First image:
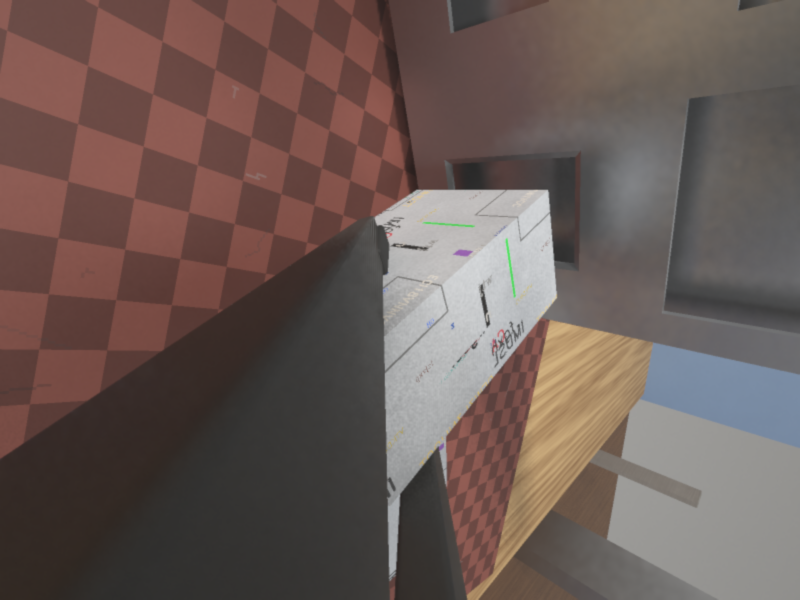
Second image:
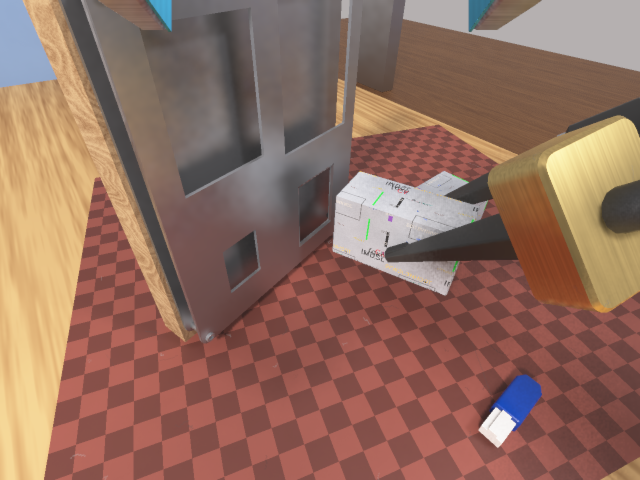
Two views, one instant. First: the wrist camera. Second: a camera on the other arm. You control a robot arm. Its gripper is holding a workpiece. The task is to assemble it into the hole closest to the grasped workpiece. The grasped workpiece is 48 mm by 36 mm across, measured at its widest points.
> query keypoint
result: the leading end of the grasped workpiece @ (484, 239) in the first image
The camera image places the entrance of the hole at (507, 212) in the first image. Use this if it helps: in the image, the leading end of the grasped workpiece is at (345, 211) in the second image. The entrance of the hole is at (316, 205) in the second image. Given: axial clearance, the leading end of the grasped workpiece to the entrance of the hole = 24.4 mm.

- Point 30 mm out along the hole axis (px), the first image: (463, 239)
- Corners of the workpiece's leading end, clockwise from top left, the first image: (420, 191), (546, 191), (555, 293), (441, 273)
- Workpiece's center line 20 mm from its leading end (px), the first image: (450, 269)
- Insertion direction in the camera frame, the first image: [0.66, -0.44, 0.61]
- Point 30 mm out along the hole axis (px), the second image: (350, 221)
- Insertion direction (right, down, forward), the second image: [-0.80, -0.40, 0.44]
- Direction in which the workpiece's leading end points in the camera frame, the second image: [-0.87, -0.34, 0.35]
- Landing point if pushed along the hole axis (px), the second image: (317, 199)
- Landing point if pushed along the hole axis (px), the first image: (519, 217)
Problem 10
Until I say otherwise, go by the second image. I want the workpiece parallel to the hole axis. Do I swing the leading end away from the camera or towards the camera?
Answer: Away
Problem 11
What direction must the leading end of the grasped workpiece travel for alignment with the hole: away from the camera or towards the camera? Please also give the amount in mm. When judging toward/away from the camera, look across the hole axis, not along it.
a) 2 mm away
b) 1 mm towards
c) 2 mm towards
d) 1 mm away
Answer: a
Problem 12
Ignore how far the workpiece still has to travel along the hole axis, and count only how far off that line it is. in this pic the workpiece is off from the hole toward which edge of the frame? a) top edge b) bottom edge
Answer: a
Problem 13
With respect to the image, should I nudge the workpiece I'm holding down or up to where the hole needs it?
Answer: down
